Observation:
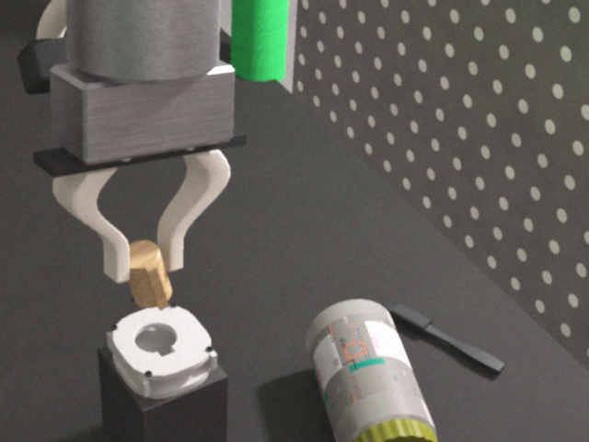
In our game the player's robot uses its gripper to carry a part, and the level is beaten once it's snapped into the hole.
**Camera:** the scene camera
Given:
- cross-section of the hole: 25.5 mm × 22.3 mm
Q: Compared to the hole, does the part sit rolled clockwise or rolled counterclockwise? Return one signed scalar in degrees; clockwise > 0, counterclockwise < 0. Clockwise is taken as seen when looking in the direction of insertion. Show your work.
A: Across its lower end, its midline runs from (136, 303) to (169, 285)
Matched to the hole, that would run from (136, 303) to (169, 285)
So it's rolled about 0°
Answer: 0
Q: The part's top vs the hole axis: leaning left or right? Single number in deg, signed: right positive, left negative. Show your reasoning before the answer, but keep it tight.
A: Lower end at (153, 294)
30 mm back along its center line: (140, 254)
If it were straight, that would be at (151, 249)
The difference has a component of 11.8 px left
At about 2.03 px/mm, that's 11.8 / 2.03 = 5.8 mm
Its top leans asin(5.8 / 30) = 11° that way, so its lower end points right
Answer: -11
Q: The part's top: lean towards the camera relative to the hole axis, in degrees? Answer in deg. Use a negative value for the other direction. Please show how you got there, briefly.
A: Lower end at (153, 294)
30 mm back along its center line: (140, 254)
If it were straight, that would be at (151, 249)
The difference has a component of 3.7 px closer to the camera
At about 1.29 px/mm, that's 3.7 / 1.29 = 2.9 mm
Its top leans asin(2.9 / 30) = 6° that way, so its lower end points farther from the camera
Answer: 6
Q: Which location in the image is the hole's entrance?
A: (155, 337)
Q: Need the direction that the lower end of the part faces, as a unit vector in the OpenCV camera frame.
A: [0.13, 0.70, 0.70]
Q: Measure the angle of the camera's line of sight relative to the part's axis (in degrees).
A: 44
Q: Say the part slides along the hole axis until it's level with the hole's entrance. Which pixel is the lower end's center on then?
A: (154, 336)
